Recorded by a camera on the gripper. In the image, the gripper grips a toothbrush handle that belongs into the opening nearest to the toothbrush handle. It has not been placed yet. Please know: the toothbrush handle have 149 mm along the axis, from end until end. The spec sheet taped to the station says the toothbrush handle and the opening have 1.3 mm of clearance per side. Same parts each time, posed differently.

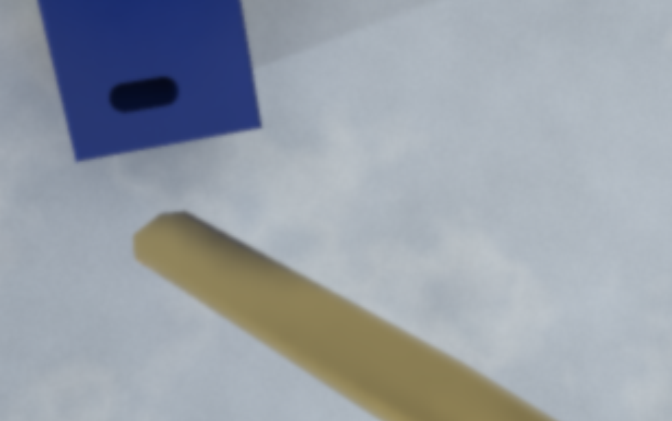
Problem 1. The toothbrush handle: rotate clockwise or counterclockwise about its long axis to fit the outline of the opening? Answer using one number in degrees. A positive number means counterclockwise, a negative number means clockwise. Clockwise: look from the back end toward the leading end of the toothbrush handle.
-20

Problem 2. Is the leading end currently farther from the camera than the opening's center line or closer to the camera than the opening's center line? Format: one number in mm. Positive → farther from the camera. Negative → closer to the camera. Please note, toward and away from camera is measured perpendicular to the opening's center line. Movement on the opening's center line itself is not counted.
2.9

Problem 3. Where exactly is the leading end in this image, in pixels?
[150, 228]

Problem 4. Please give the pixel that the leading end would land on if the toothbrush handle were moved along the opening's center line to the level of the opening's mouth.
[127, 113]

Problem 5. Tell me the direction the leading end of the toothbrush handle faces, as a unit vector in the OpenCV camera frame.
[-0.66, -0.26, 0.71]

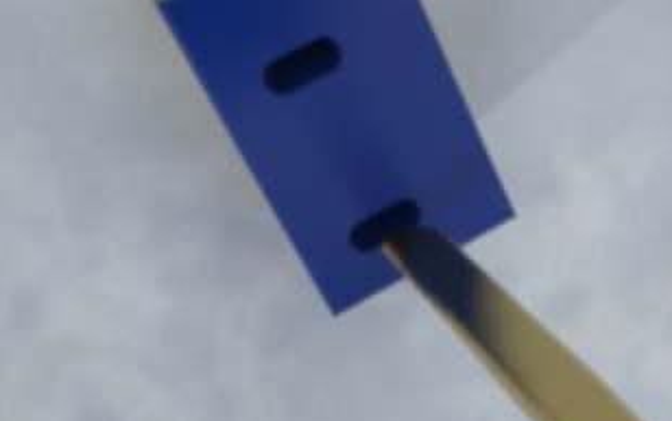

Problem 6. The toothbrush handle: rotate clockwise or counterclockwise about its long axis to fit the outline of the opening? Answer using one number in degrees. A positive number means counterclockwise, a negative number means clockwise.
18

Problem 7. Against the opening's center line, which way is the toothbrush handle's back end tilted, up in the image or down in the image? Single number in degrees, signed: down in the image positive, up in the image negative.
-6

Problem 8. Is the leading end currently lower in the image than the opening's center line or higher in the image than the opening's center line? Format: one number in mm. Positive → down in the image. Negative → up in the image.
1.1

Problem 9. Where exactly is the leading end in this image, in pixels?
[405, 233]

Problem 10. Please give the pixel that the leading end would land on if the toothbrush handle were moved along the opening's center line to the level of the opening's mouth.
[402, 229]

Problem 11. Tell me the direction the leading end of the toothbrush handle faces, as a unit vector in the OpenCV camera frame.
[-0.33, -0.25, 0.91]

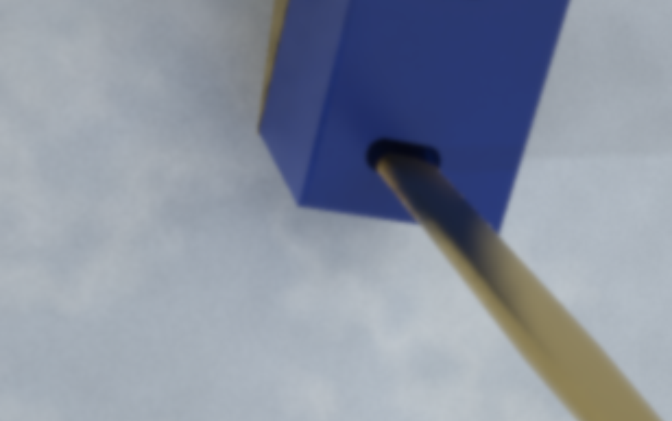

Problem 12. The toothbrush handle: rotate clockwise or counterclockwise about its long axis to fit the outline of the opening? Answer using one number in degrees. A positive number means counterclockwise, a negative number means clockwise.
0

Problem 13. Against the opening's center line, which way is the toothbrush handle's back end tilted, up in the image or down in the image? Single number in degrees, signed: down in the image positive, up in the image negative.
0

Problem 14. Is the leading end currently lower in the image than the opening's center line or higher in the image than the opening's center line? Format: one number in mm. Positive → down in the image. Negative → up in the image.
0.3

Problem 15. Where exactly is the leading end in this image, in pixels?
[400, 161]

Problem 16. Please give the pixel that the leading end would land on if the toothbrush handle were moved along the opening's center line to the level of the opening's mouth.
[400, 161]

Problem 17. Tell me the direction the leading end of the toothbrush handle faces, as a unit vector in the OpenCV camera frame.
[-0.33, -0.35, 0.87]

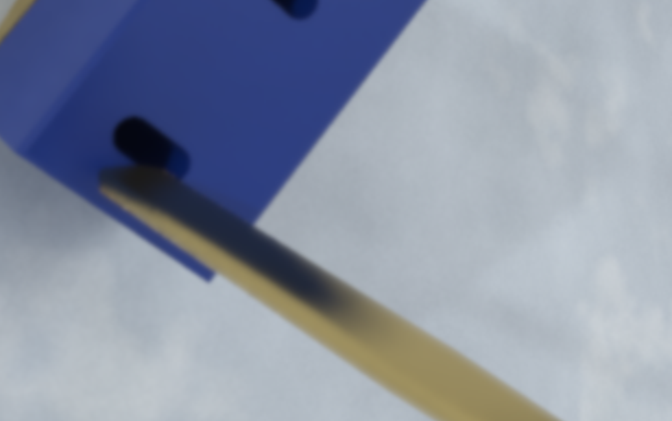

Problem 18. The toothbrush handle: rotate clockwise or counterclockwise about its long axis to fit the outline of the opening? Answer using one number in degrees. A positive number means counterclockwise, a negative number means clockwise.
-37

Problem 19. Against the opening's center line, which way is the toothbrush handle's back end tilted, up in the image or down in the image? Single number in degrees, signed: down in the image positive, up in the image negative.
5

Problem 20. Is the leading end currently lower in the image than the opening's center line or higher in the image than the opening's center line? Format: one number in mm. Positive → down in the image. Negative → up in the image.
1.9

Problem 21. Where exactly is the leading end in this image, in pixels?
[119, 172]

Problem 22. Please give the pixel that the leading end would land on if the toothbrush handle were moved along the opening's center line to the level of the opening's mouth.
[116, 170]

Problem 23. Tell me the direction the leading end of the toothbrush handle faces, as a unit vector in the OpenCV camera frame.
[-0.68, -0.33, 0.65]

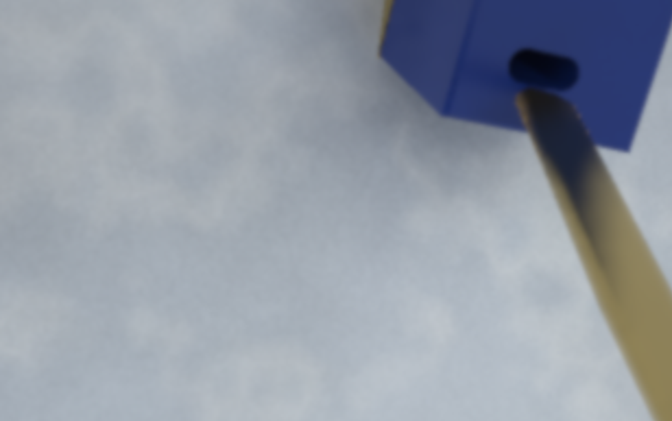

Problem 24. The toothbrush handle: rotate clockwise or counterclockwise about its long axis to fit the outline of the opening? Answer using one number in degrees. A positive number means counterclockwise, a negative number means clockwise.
1

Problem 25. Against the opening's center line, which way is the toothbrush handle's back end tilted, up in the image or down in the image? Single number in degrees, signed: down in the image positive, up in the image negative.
4

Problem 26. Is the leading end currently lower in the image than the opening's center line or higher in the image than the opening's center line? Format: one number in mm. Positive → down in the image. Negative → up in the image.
3.3

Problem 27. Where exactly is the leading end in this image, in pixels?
[541, 95]

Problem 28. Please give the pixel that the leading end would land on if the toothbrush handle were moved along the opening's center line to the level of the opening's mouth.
[536, 91]

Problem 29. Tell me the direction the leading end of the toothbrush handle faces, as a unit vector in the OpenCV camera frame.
[-0.12, -0.45, 0.88]

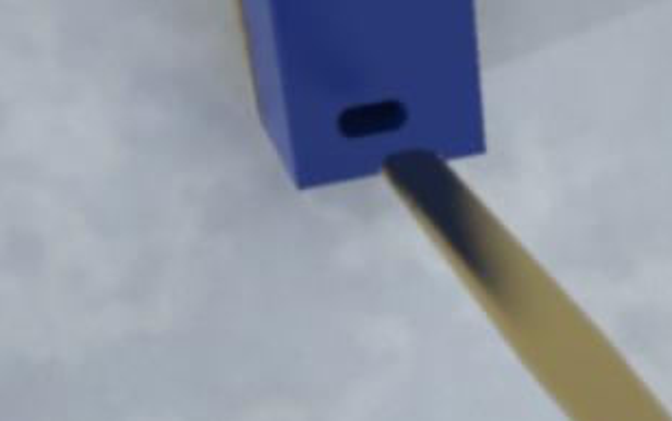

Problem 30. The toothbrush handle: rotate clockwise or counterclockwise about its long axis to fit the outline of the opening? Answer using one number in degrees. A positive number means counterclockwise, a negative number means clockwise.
0

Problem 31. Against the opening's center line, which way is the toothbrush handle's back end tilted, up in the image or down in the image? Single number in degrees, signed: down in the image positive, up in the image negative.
0

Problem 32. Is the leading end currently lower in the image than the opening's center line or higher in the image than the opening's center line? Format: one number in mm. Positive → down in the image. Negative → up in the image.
0.0

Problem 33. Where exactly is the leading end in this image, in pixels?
[403, 156]

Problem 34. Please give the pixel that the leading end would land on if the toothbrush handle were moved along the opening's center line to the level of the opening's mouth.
[372, 119]

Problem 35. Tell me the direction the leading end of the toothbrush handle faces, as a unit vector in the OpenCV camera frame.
[-0.33, -0.36, 0.87]
